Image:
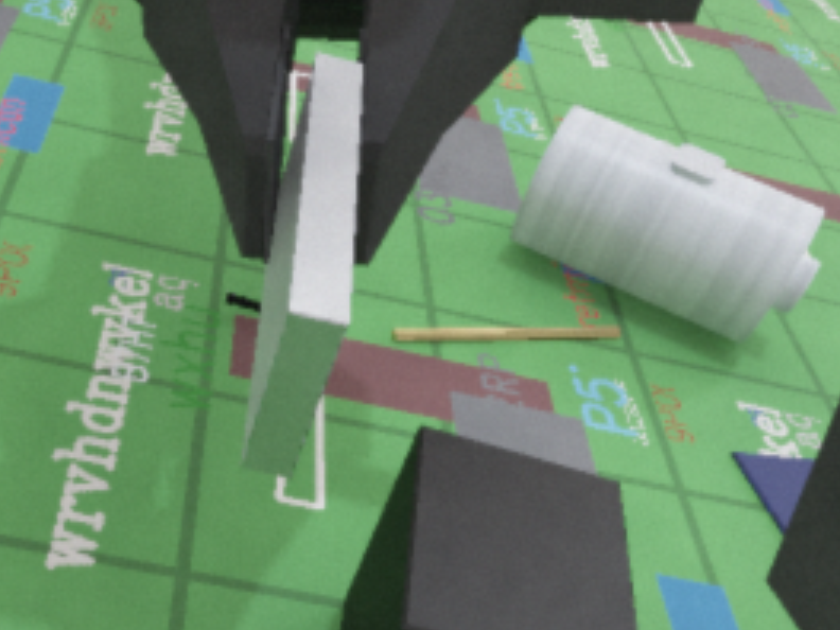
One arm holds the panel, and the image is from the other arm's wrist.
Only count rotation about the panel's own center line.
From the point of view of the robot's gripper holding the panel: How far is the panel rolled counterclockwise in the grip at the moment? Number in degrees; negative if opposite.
11

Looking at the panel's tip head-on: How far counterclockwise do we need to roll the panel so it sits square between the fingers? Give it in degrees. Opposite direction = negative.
11

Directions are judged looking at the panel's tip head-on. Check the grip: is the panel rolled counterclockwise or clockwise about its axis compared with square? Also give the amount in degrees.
11 degrees clockwise

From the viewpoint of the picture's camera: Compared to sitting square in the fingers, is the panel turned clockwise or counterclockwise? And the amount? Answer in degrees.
11 degrees clockwise
